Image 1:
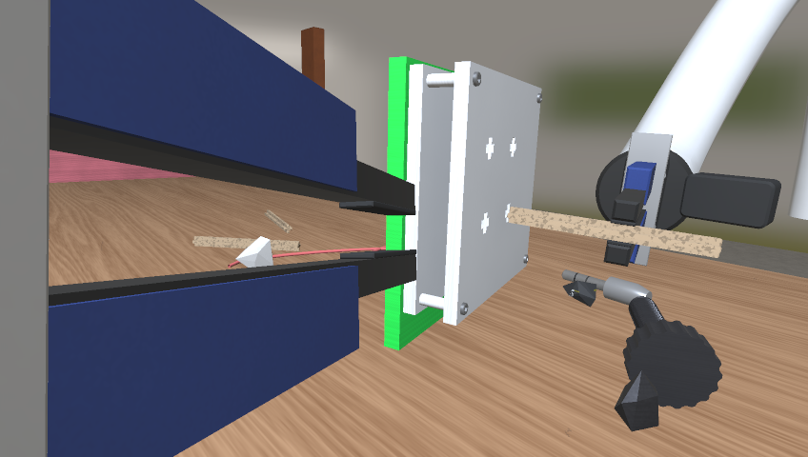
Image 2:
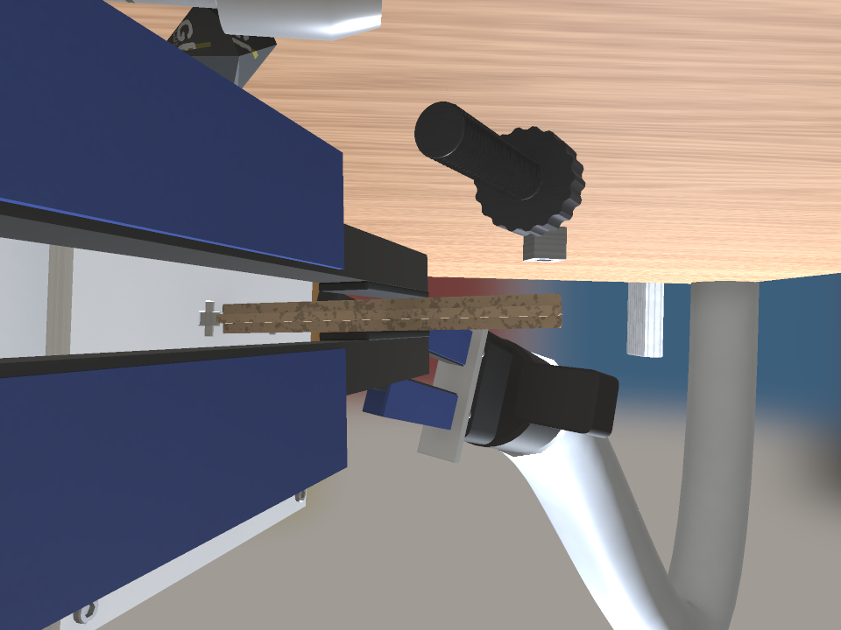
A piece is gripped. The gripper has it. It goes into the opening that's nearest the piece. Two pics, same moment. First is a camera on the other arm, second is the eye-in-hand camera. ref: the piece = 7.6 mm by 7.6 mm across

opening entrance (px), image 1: (508, 212)
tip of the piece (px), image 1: (509, 214)
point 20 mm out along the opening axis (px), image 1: (549, 217)
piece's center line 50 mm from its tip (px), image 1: (622, 232)
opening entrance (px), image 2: (209, 318)
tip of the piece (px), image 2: (224, 318)
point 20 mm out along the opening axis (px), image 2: (280, 320)
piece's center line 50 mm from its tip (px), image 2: (408, 314)
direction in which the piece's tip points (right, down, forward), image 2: [-0.95, 0.03, 0.30]
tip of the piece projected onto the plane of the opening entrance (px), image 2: (218, 318)
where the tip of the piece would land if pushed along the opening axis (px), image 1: (505, 213)

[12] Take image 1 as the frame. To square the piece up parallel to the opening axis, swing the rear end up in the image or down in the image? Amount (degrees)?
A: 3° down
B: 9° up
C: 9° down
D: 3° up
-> D

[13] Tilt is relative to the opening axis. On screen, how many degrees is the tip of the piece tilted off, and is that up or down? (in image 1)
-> 3°, up

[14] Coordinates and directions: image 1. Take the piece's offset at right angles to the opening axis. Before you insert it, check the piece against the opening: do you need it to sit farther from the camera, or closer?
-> Farther

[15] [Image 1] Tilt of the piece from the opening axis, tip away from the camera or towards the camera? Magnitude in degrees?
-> towards, 1°

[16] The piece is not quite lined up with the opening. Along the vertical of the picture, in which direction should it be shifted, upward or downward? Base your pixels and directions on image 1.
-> Upward

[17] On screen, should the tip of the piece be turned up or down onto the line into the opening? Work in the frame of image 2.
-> up

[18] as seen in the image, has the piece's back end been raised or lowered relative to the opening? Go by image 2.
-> it's been raised.
